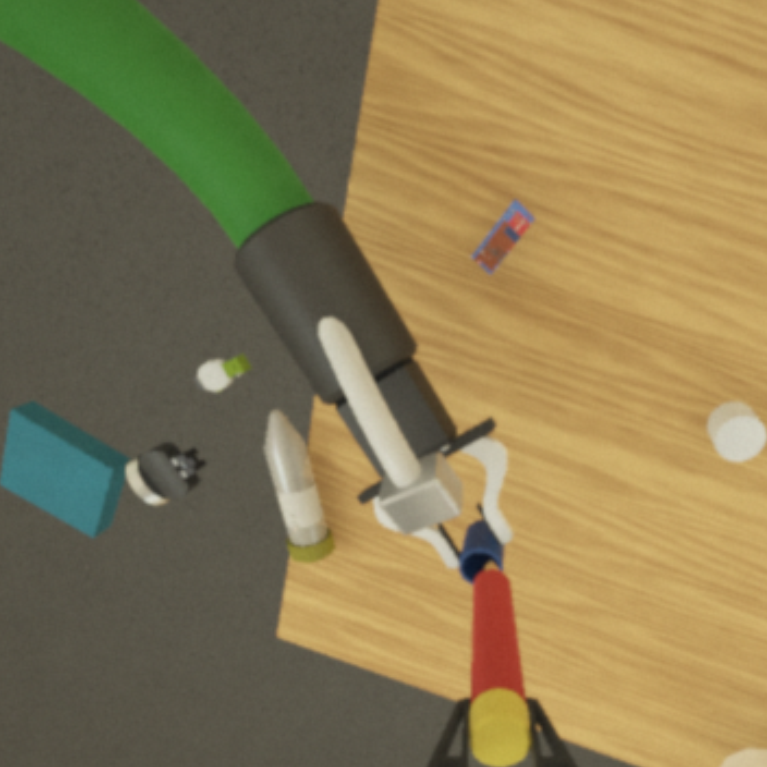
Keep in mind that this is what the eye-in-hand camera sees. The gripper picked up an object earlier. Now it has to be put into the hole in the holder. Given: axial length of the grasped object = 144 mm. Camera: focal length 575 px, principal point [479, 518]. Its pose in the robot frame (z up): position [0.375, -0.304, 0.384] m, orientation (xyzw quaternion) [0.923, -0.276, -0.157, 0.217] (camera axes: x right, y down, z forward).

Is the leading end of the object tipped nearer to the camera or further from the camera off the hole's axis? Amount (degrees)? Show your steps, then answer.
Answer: If it were straight, the object would be seen about 31° from end-on
It's seen about 21° from end-on
Its tail end leans 31 - 21 = 10° nearer to the camera, so its leading end points further from the camera
So: 10° further

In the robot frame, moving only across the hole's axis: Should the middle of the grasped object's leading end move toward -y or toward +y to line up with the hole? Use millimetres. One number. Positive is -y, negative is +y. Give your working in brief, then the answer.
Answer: Move to the right ≈ -5.0 mm, along [0.74, -0.67, -0.08]
Move further from the camera ≈ 9.0 mm, along [-0.67, -0.74, 0.06]
y: -5.0 × -0.67 + 9.0 × -0.74 = -3.3 mm
So: +3.3

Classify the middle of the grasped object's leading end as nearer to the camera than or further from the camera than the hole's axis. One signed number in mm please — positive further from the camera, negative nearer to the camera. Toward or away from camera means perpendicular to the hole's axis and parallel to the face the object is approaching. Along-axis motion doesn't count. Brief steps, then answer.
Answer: Leading end at [490, 562], hole at [480, 567]
Gap along the axis ≈ 7.3 mm
Pushed straight in, it lands at [491, 555]
Its miss has a component of 14.3 px nearer to the camera
Scale that way ≈ 1.59 px/mm
Offset = 14.3 / 1.59 = 9.0 mm
So: -9.0

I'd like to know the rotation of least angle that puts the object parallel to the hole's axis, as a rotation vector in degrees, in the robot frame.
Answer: [6, -10, -1]

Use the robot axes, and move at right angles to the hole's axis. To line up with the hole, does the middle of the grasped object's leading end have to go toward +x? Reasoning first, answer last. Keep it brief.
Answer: Move to the right ≈ -5.0 mm, along [0.74, -0.67, -0.08]
Move further from the camera ≈ 9.0 mm, along [-0.67, -0.74, 0.06]
x: -5.0 × 0.74 + 9.0 × -0.67 = -9.7 mm
So: No

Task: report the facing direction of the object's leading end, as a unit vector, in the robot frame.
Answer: [-0.27, -0.09, -0.96]

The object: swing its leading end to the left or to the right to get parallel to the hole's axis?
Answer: Right

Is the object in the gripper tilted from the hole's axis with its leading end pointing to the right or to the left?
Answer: Left
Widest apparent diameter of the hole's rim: 37 px
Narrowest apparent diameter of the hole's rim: 31 px
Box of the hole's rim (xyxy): [462, 551, 498, 583]
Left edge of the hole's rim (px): [462, 565]
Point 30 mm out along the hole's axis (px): [475, 599]
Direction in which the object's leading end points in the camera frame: [0.00, -0.28, 0.96]
